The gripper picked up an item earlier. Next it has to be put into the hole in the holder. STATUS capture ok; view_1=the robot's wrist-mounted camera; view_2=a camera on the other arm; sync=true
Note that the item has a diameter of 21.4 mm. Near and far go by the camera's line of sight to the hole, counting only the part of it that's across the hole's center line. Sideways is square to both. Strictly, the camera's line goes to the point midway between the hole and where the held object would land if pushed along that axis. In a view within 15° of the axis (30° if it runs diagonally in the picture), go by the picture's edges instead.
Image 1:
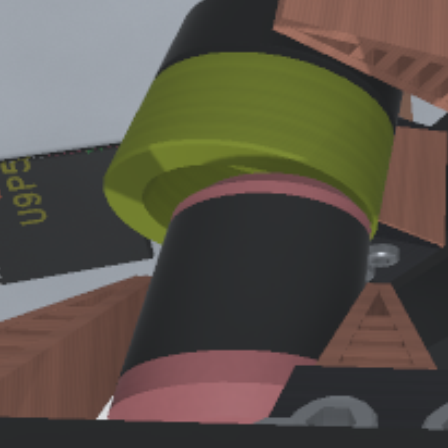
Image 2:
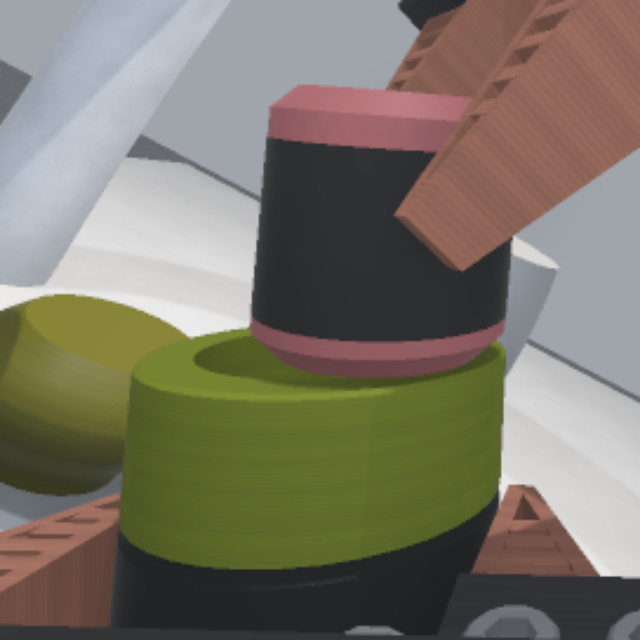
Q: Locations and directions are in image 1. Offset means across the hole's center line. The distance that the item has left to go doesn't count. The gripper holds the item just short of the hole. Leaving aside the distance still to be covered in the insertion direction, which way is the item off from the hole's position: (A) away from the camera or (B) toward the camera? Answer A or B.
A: B
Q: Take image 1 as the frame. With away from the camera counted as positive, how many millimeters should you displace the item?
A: 4.2 mm
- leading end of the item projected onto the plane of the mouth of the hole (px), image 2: [380, 356]
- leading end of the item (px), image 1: [277, 211]
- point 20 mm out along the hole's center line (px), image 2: [347, 131]
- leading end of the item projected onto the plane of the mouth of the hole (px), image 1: [279, 204]
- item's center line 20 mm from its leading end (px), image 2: [400, 121]
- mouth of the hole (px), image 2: [333, 349]
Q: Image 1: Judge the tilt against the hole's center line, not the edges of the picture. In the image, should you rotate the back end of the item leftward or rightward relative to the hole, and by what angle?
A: Leftward, 5°
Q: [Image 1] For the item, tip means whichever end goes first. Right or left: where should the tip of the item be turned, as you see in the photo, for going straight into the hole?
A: right
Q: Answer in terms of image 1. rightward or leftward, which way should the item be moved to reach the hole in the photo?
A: leftward
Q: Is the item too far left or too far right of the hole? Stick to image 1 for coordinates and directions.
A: right
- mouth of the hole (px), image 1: [243, 214]
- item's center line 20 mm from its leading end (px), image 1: [234, 414]
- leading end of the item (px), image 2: [380, 346]
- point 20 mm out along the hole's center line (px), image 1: [176, 411]
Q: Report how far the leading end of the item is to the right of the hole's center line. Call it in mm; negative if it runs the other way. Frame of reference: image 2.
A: 4.0
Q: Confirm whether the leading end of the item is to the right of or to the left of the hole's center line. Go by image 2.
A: right
